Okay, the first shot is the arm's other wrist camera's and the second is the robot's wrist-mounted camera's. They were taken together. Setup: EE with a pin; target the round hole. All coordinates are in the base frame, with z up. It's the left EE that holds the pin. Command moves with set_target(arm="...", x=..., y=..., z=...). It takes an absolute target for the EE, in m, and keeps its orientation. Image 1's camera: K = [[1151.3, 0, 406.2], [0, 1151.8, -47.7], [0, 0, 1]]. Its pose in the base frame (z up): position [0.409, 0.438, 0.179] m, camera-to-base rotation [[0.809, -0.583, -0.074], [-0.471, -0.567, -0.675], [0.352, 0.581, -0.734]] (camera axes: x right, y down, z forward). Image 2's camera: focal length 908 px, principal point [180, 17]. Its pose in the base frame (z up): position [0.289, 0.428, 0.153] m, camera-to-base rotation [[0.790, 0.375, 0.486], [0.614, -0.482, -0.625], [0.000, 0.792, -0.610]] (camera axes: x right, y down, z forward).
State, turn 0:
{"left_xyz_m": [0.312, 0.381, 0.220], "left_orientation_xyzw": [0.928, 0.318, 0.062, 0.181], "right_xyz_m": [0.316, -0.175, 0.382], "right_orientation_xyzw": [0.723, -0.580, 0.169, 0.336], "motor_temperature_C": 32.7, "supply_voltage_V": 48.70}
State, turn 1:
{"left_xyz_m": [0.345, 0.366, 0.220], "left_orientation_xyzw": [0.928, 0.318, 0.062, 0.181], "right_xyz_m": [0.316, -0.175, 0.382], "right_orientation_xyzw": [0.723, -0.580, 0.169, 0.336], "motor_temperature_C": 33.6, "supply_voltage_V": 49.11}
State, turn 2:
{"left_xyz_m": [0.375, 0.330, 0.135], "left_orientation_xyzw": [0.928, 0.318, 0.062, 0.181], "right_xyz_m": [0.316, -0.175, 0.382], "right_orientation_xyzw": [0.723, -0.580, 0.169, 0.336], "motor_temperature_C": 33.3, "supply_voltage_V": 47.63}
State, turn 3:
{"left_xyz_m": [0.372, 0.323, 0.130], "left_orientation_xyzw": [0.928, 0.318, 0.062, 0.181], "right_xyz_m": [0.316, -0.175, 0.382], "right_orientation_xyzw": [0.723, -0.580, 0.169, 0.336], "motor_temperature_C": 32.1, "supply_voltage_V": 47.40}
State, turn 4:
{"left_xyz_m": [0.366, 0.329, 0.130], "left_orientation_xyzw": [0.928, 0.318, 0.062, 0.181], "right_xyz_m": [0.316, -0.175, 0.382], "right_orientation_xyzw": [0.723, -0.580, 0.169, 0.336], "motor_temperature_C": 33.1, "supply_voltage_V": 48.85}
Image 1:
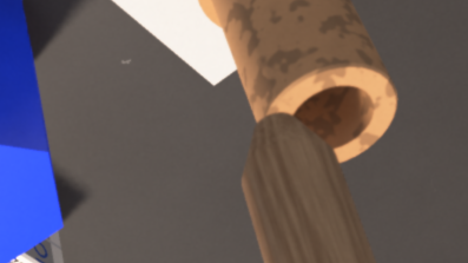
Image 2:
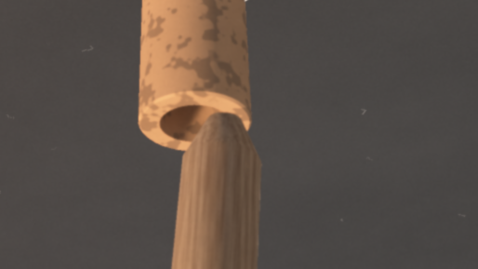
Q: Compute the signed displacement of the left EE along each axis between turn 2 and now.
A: [-0.009, -0.001, -0.005]
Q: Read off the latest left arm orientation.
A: [0.928, 0.318, 0.062, 0.181]
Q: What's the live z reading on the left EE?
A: 0.130
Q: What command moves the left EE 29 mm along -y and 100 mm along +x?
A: set_target(arm="left", x=0.466, y=0.300, z=0.130)
